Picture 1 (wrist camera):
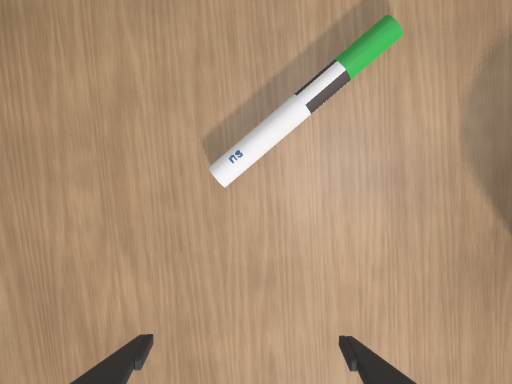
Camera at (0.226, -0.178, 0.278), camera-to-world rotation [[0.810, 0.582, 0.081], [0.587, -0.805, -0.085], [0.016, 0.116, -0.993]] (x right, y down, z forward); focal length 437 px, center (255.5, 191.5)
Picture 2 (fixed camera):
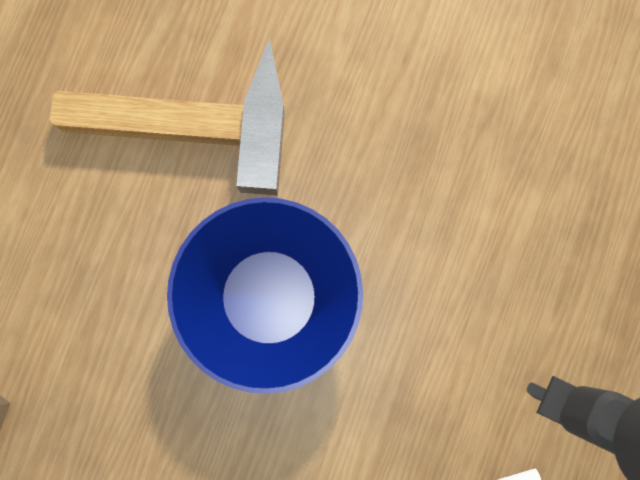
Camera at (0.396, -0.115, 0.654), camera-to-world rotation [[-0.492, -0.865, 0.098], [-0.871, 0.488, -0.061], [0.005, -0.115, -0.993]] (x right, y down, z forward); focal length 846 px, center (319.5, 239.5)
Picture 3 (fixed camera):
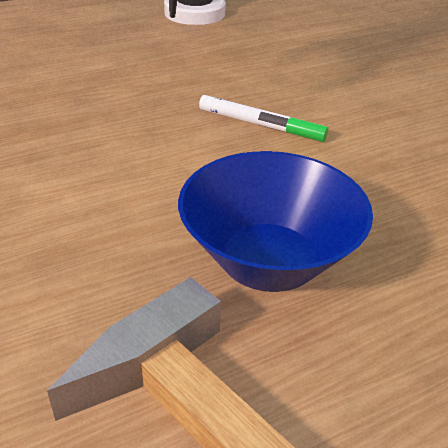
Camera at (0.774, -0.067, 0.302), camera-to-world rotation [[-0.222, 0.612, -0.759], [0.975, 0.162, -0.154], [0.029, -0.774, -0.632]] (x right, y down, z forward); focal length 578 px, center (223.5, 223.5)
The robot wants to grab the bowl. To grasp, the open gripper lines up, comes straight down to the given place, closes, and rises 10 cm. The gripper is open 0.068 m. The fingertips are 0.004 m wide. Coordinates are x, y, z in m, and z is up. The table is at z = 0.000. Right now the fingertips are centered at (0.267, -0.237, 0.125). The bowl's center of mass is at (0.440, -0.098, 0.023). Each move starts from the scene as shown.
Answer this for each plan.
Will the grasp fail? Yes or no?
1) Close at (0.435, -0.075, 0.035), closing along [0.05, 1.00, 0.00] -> Yes
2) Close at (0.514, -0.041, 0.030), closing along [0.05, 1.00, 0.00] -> Yes
